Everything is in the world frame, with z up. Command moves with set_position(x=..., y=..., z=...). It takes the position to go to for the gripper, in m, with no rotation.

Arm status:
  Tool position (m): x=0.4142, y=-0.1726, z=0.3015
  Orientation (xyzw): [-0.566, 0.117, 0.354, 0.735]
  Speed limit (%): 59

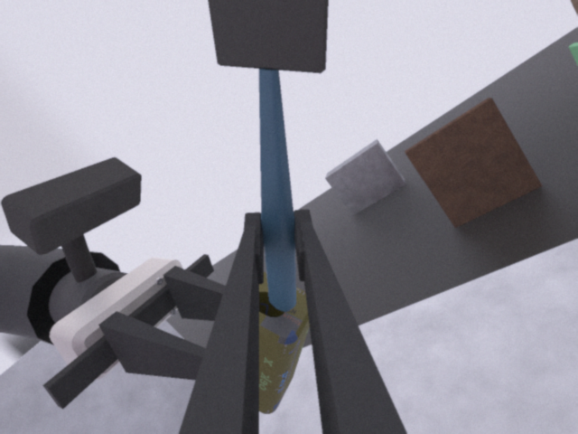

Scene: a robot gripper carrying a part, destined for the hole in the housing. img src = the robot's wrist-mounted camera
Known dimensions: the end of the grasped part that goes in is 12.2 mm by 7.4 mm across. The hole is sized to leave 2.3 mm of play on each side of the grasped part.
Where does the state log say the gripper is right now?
x=0.4142, y=-0.1726, z=0.3015
